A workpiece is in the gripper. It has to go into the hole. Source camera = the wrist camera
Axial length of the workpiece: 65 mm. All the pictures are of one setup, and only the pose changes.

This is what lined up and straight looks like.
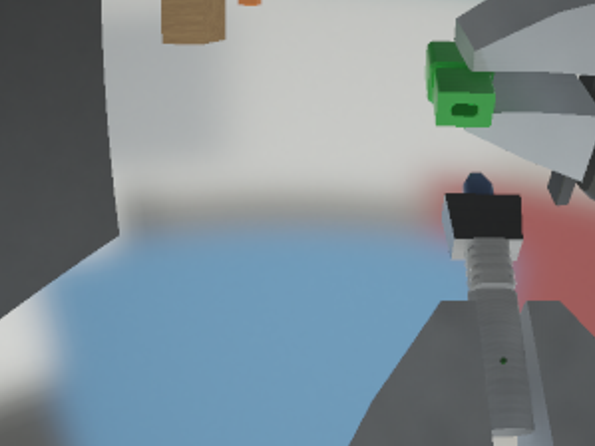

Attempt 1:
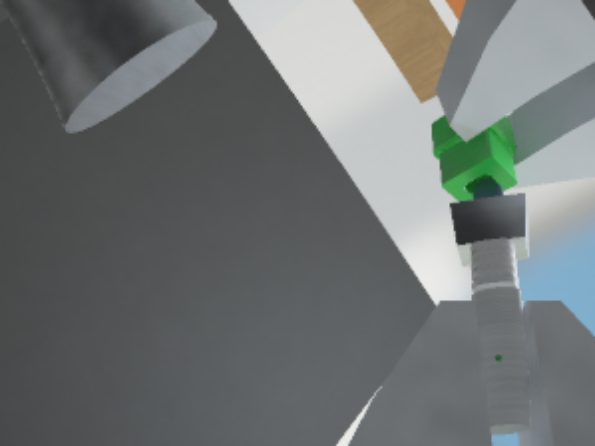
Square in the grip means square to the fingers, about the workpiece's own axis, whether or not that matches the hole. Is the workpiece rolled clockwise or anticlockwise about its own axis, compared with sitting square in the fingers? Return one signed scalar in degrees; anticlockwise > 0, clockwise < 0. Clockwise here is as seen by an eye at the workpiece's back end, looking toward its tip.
16
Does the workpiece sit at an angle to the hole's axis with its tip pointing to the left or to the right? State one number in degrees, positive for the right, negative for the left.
2
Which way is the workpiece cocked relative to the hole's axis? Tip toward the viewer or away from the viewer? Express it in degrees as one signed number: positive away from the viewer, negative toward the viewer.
2
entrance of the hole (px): (479,184)
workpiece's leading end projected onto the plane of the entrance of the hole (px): (486,179)
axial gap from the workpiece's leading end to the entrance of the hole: 0.2 mm
